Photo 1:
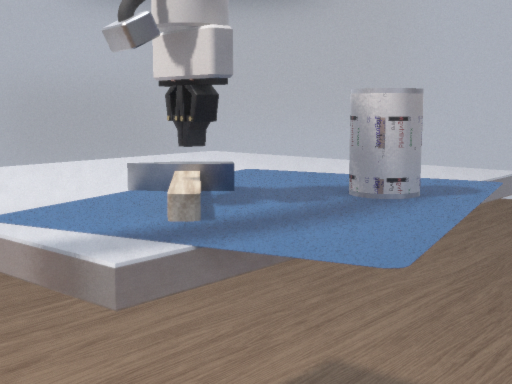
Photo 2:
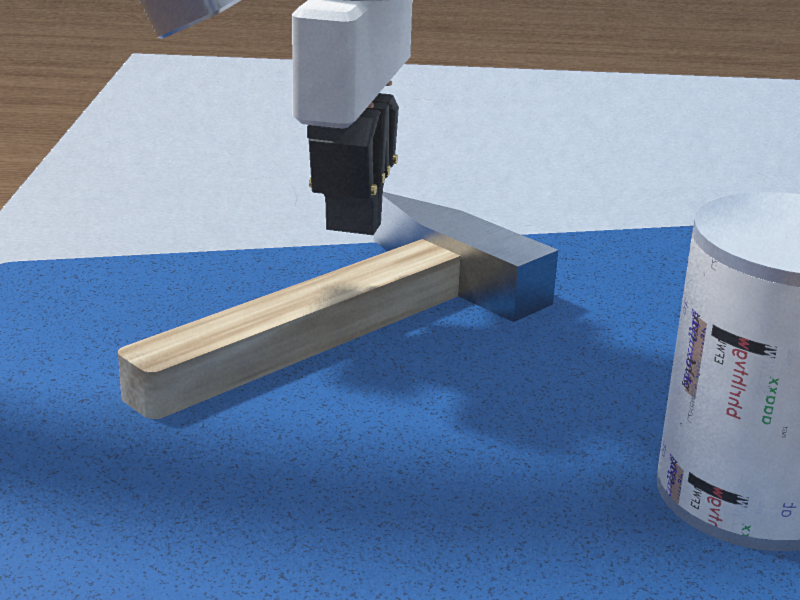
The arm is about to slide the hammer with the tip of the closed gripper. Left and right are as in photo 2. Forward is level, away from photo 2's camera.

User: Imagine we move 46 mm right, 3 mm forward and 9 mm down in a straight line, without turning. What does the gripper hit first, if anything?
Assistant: Nothing
